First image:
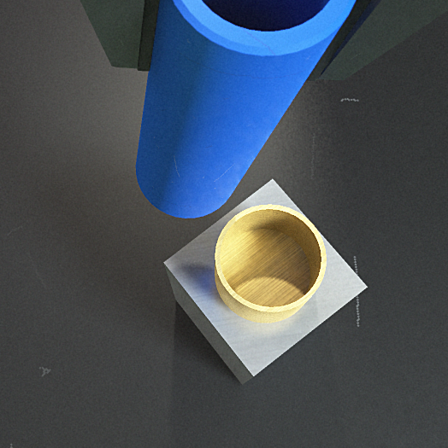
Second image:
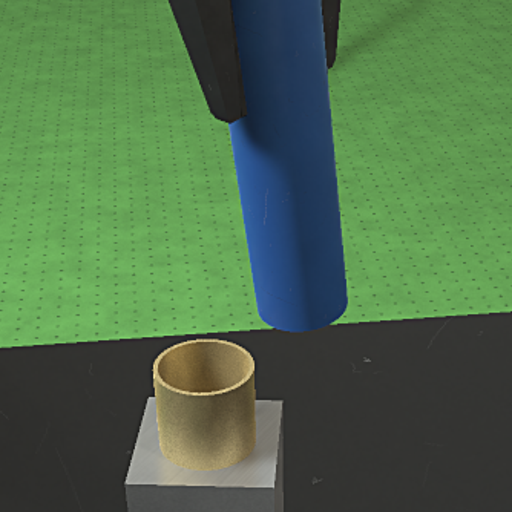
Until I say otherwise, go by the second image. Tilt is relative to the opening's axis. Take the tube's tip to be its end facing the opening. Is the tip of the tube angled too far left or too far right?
Too far right

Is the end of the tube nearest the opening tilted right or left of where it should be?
right

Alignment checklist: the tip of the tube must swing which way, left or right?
left

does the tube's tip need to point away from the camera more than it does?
no

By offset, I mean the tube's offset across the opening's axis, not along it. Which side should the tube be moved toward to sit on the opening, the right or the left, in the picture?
left

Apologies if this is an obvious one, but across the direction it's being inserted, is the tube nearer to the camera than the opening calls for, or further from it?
further
